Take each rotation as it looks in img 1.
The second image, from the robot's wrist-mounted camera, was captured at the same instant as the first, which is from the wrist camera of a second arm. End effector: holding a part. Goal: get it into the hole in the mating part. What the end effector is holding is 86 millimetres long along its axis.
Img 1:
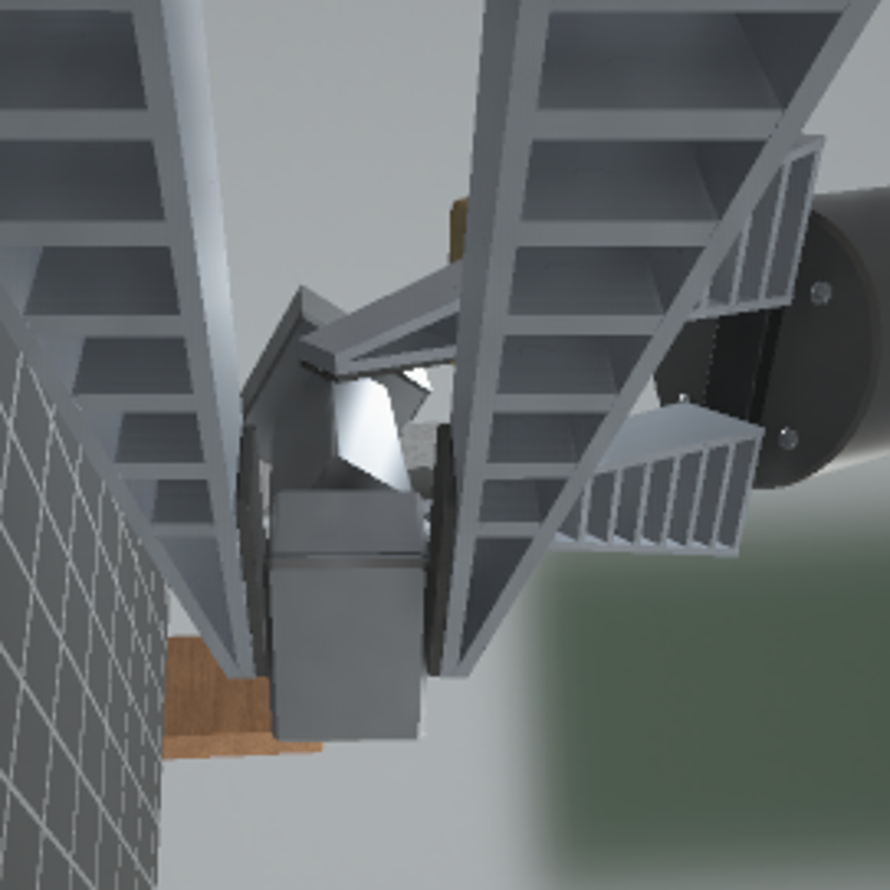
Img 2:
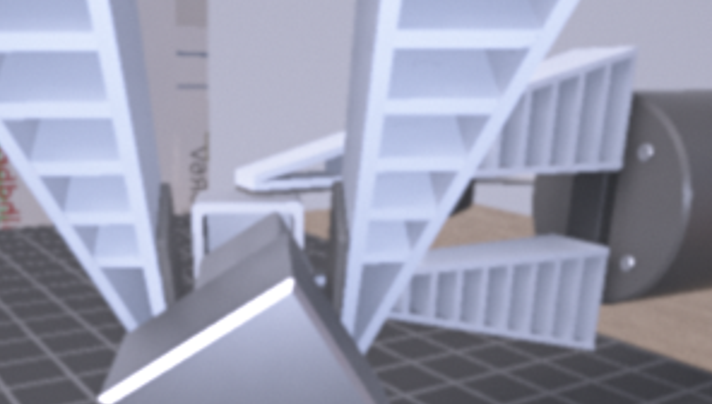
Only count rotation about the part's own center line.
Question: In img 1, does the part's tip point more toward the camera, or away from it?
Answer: Toward
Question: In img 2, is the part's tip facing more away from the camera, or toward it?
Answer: Away
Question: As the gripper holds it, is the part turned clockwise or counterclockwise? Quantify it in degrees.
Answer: 31.9° clockwise
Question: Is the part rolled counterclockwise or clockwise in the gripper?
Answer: Clockwise
